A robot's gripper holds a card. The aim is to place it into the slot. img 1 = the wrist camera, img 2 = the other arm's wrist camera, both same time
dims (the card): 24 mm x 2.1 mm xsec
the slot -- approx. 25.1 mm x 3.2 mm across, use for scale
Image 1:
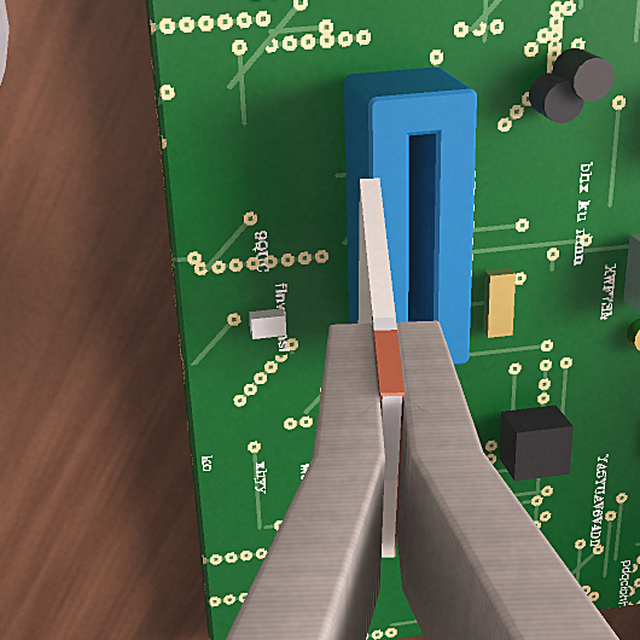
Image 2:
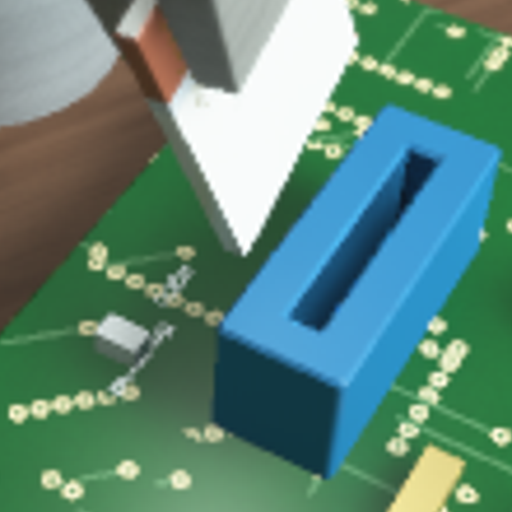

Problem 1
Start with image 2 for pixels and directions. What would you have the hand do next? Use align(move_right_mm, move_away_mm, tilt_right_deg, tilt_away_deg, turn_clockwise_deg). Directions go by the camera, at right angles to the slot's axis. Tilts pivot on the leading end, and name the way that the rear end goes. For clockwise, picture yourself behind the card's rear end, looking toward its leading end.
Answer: align(7.6, -3.1, 15, 15, 1)
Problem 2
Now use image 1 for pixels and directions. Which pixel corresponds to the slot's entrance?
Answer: (422, 240)
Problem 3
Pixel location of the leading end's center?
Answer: (368, 265)
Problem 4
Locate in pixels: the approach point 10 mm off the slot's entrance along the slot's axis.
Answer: (446, 268)
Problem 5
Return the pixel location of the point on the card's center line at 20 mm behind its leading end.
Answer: (380, 391)
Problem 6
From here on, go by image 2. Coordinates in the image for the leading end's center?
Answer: (293, 144)
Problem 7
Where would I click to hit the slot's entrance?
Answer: (366, 232)
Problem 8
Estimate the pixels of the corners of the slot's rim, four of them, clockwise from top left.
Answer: (409, 145), (439, 157), (320, 328), (287, 313)
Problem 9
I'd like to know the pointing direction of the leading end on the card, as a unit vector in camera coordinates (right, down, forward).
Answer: [0.29, 0.50, 0.82]
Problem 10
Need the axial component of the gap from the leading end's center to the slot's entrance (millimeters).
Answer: 6.9
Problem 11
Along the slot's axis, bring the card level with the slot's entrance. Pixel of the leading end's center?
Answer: (287, 197)
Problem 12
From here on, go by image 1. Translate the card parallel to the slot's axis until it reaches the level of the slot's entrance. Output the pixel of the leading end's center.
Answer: (355, 246)
